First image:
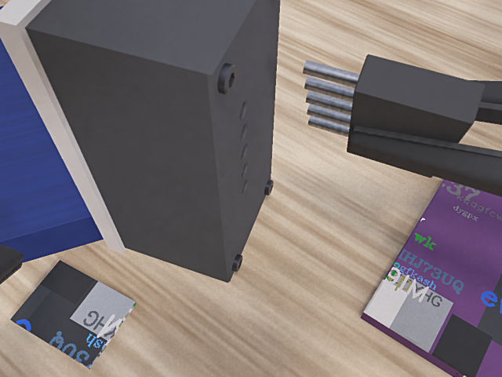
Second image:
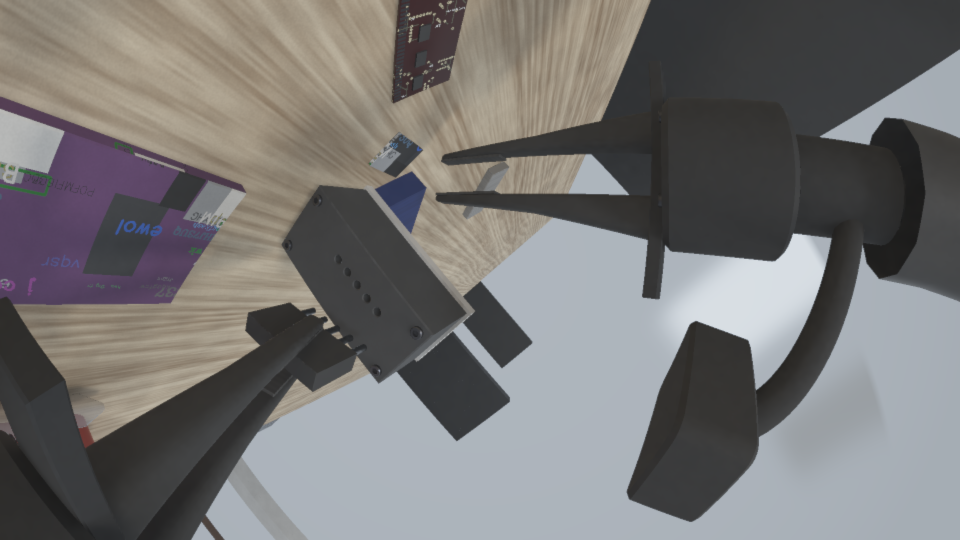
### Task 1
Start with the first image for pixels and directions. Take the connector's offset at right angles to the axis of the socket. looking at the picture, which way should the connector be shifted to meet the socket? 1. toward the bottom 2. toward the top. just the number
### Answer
1
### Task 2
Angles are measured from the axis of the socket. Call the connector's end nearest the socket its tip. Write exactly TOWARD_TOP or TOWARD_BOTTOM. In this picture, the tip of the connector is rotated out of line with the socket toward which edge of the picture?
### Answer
TOWARD_TOP
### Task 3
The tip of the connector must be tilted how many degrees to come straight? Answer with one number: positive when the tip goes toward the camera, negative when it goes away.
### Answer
+2°
